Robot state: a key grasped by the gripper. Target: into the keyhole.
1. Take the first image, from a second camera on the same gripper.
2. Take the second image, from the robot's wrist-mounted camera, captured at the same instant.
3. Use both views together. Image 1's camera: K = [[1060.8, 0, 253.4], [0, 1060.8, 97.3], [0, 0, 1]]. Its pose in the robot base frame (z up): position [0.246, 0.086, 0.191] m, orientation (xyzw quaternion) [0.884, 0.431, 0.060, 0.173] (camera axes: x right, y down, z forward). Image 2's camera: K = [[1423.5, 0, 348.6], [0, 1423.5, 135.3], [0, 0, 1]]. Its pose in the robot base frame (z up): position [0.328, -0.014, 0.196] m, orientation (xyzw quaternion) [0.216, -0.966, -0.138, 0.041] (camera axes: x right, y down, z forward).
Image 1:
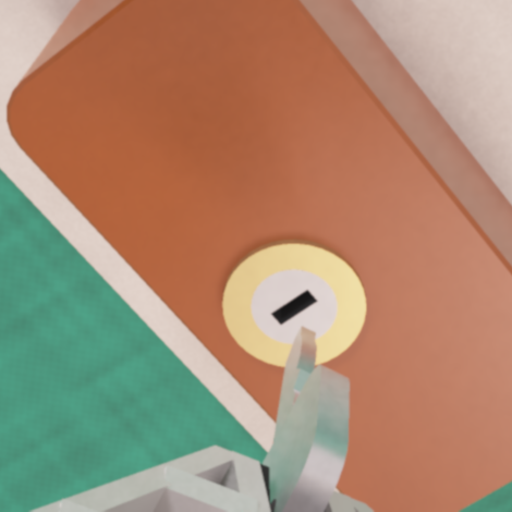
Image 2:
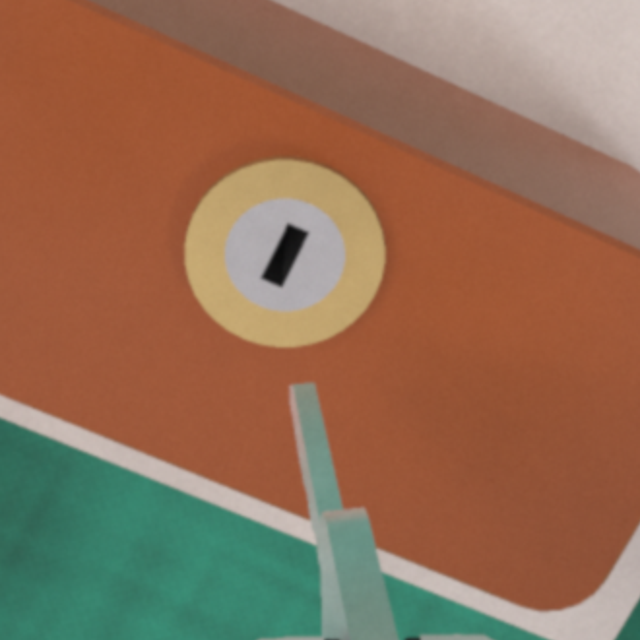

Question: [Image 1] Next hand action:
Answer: Tilt the key's back end 3.1° to the right and 10.5° further from the camera, pivoting on its tip. Twist it 26.7° clockwise, as seen from its back end. Shift the key 1.5 mm to the left and 6.8 mm further from the camera. Then guide it straight in.
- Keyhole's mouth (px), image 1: (294, 307)
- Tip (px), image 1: (305, 335)
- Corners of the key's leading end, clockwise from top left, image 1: (301, 325), (315, 332), (309, 345), (294, 338)
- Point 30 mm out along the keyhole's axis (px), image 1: (292, 448)
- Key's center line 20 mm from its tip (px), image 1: (295, 411)
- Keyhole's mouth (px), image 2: (284, 255)
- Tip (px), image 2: (300, 393)
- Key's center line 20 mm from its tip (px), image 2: (330, 539)
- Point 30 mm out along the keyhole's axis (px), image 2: (276, 390)
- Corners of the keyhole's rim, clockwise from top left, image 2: (287, 222), (309, 232), (282, 287), (260, 278)
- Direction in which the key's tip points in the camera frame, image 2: [-0.15, -0.41, 0.90]
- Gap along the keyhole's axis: 17.2 mm
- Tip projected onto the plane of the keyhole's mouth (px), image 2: (302, 316)
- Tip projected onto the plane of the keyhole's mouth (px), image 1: (305, 265)
